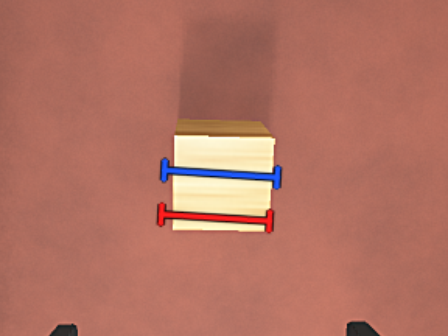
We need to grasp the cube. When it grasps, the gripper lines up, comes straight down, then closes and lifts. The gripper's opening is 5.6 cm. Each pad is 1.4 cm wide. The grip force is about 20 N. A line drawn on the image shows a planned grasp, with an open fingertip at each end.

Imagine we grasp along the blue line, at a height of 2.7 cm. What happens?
It's held firmly, and lifts cleanly.
